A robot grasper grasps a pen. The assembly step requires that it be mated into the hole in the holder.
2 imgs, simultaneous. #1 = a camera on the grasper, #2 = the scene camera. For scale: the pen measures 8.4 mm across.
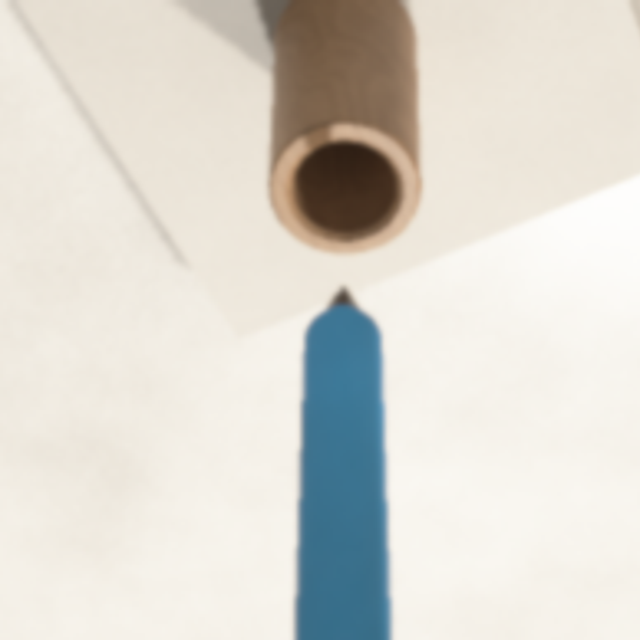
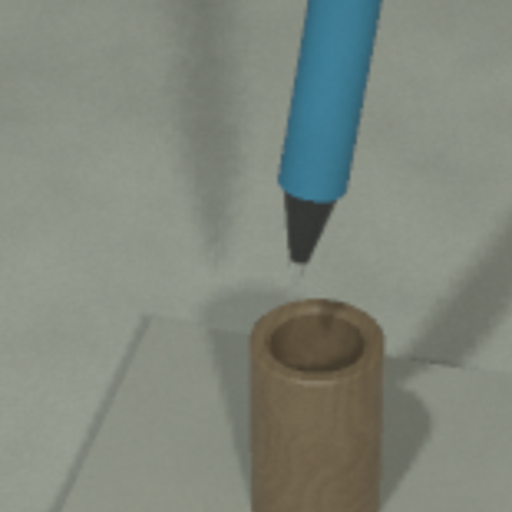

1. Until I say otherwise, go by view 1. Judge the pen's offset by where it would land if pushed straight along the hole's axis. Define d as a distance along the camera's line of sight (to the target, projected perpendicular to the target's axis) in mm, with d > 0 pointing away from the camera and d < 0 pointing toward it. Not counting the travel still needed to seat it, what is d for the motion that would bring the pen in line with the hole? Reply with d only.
-4.2
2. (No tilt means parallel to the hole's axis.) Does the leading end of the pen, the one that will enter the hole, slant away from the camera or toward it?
away
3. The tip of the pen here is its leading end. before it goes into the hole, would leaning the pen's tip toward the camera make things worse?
no
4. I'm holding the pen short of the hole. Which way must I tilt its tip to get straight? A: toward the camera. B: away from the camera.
A
